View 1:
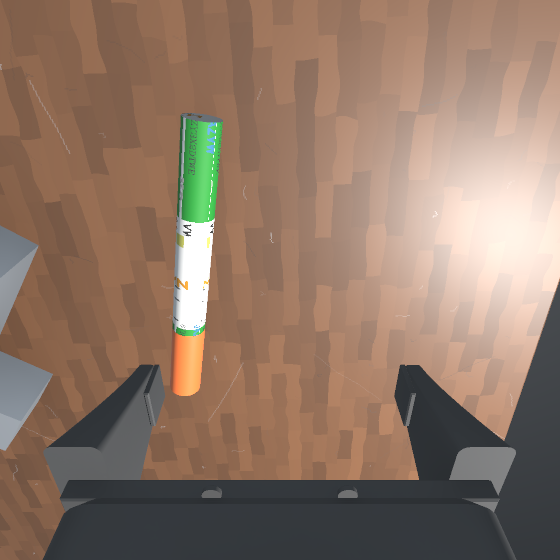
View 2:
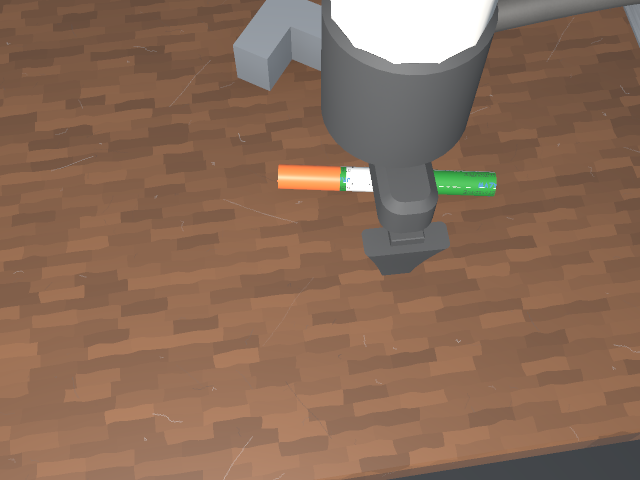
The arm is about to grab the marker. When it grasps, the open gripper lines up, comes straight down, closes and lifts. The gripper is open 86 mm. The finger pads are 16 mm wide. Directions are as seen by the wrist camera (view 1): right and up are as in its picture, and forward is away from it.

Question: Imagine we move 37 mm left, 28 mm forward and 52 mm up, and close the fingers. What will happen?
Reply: It slips out of the fingers as they lift.

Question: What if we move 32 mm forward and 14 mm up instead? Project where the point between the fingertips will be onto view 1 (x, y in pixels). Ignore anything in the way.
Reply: [279, 332]

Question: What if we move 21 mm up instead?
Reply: [279, 321]

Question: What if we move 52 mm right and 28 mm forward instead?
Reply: [400, 365]

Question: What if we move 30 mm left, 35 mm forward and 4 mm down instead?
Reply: [213, 370]
